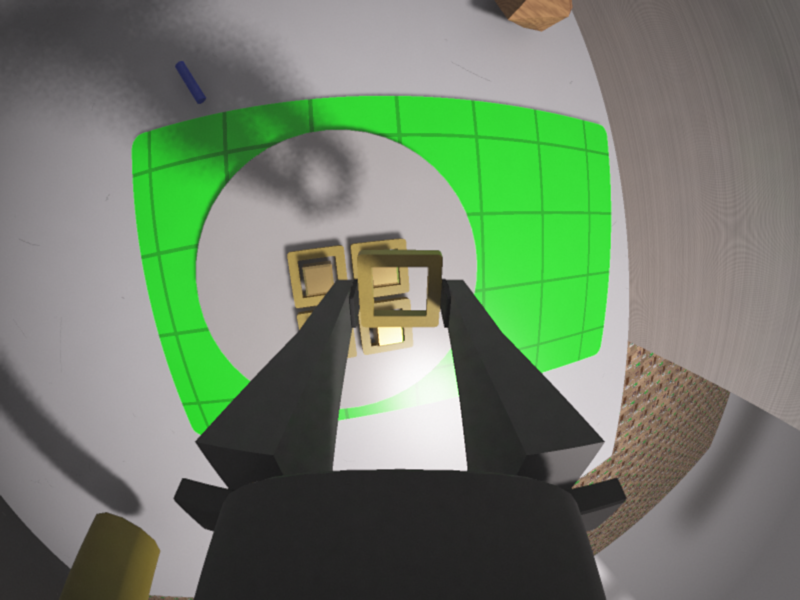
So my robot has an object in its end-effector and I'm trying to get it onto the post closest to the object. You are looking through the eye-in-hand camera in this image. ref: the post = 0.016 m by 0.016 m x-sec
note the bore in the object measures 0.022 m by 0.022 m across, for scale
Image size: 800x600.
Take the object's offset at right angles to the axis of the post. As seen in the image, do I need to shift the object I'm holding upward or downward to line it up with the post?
downward

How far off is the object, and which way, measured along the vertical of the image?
2.1 mm toward the top

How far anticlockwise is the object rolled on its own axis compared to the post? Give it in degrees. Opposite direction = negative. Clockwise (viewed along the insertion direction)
-3

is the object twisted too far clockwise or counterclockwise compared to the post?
clockwise

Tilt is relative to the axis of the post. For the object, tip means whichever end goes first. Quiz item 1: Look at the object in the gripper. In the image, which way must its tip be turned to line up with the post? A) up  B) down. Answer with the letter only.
B
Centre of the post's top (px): (384, 271)
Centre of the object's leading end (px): (399, 286)
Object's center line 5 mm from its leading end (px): (399, 292)
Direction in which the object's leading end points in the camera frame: [0.00, -0.49, 0.87]
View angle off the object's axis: 27 degrees
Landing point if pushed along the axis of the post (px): (378, 268)
